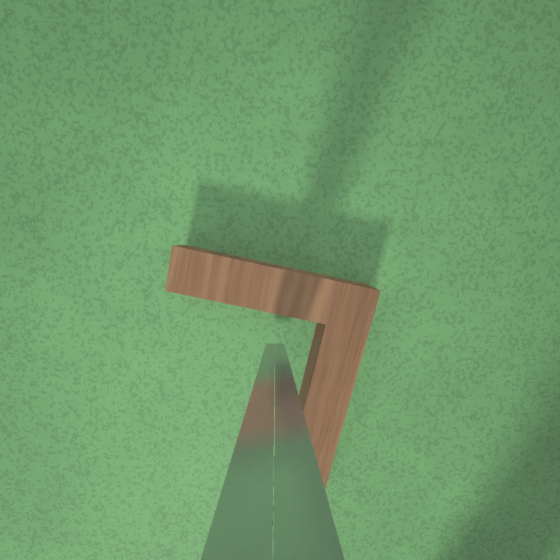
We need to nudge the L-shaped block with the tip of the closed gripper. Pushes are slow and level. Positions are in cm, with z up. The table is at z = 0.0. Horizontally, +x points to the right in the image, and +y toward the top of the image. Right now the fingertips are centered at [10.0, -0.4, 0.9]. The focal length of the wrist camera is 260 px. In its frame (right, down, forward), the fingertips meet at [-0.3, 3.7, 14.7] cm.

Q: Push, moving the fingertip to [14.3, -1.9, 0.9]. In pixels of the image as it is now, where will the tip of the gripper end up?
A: [350, 371]

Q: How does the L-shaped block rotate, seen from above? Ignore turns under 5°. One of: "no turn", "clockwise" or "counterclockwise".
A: no turn
